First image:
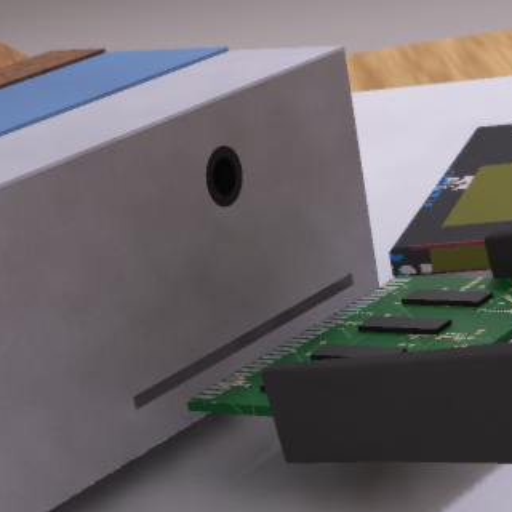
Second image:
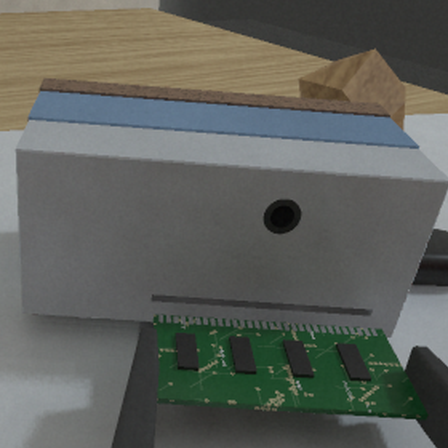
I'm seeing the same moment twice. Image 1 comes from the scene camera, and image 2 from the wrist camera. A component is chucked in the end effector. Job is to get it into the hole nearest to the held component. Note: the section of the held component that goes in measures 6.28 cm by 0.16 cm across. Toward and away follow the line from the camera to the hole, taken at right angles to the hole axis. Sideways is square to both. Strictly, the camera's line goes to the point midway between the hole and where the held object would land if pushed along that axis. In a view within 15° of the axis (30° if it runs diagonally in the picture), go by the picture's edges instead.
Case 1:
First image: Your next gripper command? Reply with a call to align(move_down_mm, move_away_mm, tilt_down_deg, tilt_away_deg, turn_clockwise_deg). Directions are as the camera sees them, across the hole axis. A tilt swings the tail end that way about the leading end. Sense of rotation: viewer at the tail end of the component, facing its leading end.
align(0.2, 0.0, 0, 0, 0)
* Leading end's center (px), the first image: (300, 338)
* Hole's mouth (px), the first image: (251, 336)
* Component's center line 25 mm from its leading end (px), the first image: (433, 344)
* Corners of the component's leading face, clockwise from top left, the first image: (190, 398), (394, 277), (395, 286), (191, 408)
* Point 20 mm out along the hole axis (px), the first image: (353, 341)
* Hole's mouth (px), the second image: (262, 305)
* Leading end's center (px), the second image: (267, 323)
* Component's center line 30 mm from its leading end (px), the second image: (287, 393)
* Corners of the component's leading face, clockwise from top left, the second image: (157, 313), (378, 328), (376, 333), (157, 318)
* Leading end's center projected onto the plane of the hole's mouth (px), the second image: (262, 305)
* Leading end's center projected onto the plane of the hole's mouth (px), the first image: (251, 335)
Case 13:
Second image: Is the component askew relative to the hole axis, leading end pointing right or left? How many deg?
Left, 0.1 degrees
